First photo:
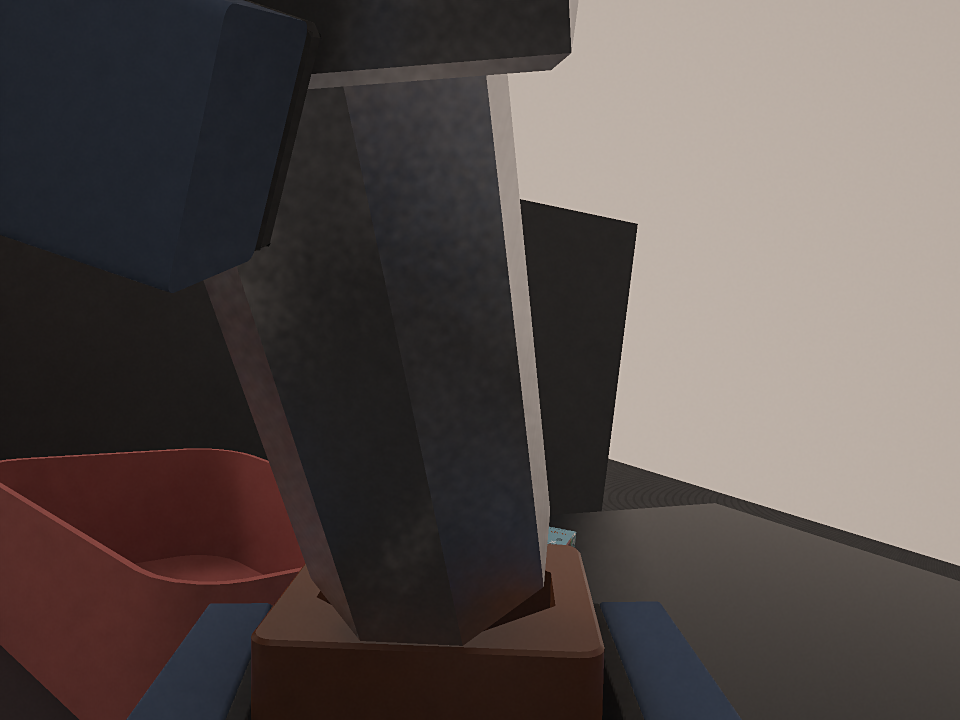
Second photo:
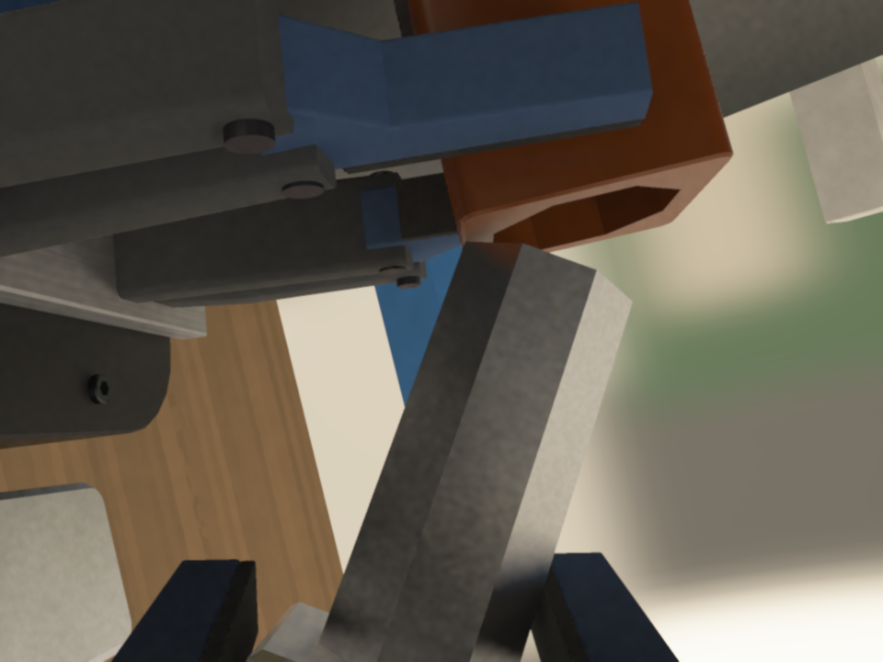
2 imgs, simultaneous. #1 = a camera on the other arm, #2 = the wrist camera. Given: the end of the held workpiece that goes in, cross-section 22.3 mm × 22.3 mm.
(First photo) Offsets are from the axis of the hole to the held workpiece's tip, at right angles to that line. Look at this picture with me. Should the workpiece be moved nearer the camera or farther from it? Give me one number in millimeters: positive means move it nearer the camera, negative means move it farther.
-7.0 mm

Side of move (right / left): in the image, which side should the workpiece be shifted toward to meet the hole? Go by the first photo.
Right

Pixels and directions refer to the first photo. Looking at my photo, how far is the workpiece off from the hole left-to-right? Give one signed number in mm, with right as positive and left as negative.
-0.7 mm

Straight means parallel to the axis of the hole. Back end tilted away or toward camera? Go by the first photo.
toward

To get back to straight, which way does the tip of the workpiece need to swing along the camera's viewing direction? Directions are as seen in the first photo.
Toward the camera

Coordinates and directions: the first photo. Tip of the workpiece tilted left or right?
Right
